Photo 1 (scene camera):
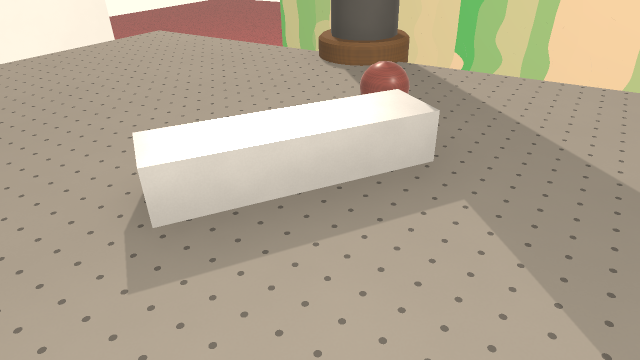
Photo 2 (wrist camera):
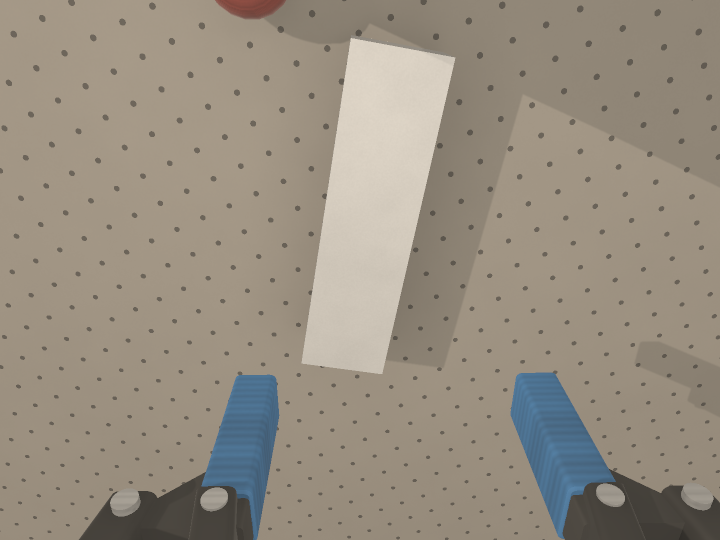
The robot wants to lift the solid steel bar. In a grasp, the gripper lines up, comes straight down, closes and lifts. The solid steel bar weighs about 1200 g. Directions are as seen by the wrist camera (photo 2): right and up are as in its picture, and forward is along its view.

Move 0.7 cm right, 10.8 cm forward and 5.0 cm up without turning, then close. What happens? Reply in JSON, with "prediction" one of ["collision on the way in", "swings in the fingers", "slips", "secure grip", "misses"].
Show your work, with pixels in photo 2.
Open fingertips: (332, 225) and (459, 224)
Their height above the table: 1.6 cm
Way in: a finger hits the solid steel bar at (318, 249).
Answer: {"prediction": "collision on the way in"}

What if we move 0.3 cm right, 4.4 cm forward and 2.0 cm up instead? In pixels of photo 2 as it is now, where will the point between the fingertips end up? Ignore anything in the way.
(397, 300)

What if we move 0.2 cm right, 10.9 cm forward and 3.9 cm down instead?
(383, 426)

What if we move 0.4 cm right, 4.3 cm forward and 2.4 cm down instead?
(400, 439)

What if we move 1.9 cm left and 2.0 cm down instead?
(316, 479)

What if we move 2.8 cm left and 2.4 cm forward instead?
(290, 376)

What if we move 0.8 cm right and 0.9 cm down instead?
(428, 432)

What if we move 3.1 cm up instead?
(395, 267)
